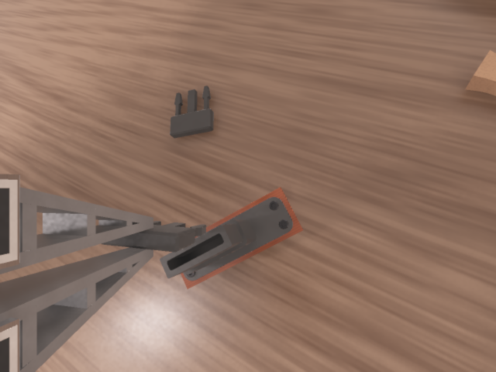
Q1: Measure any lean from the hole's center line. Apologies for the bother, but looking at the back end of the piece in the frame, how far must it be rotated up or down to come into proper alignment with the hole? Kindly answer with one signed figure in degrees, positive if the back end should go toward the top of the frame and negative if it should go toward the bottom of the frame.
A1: +5°
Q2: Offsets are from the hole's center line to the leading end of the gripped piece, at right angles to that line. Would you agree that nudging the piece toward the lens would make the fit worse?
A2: No
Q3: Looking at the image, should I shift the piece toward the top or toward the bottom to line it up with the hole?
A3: Shift it toward the bottom of the image.
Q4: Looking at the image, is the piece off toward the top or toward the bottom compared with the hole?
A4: It's off toward the top of the image.
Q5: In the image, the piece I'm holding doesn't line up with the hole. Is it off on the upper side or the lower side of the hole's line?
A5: upper
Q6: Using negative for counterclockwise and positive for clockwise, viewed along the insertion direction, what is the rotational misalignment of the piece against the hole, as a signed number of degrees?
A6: +31°
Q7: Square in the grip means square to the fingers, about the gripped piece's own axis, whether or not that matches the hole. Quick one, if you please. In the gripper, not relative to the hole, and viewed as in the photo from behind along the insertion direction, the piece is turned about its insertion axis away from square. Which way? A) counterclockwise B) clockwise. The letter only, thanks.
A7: B
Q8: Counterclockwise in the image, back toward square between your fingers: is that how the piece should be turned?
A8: Yes
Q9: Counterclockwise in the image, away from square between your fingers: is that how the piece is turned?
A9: No
